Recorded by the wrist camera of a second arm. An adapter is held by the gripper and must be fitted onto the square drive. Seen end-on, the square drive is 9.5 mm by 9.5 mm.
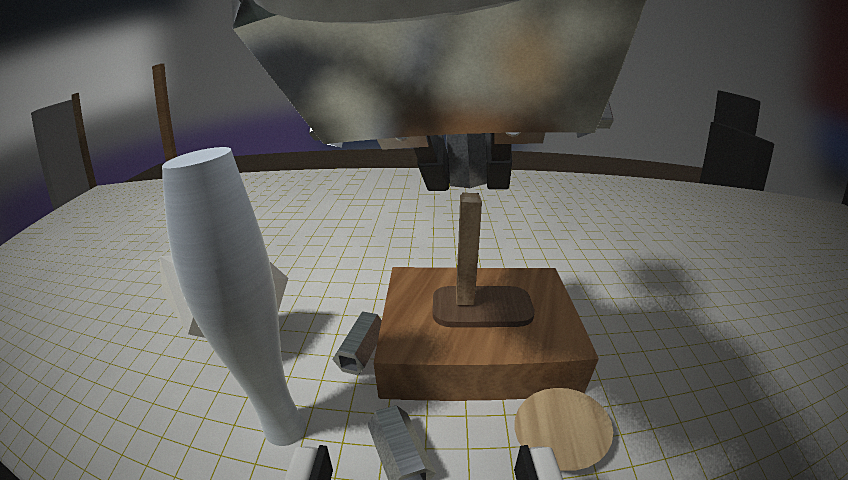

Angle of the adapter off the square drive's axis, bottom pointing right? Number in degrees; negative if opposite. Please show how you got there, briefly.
Bottom at [467, 181]
20 mm back along its center line: [465, 138]
If it were straight, that would be at [469, 138]
The difference has a component of 3.8 px left
At about 2.28 px/mm, that's 3.8 / 2.28 = 1.7 mm
Its rear end leans asin(1.7 / 20) = 5° that way, so its bottom points right
=> +5
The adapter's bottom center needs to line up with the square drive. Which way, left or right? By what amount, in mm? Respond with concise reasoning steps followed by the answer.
Bottom at [467, 181], square drive at [471, 194]
Gap along the axis ≈ 6.0 mm
Pushed straight on, it lands at [467, 194]
Its miss has a component of 3.8 px left
Scale that way ≈ 2.17 px/mm
Offset = 3.8 / 2.17 = 1.8 mm
=> 1.8 mm right
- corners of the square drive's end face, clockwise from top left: [462, 191], [478, 192], [480, 198], [463, 197]
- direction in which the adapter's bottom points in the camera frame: [0.09, 0.89, 0.44]
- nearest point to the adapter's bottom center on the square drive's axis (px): [471, 182]
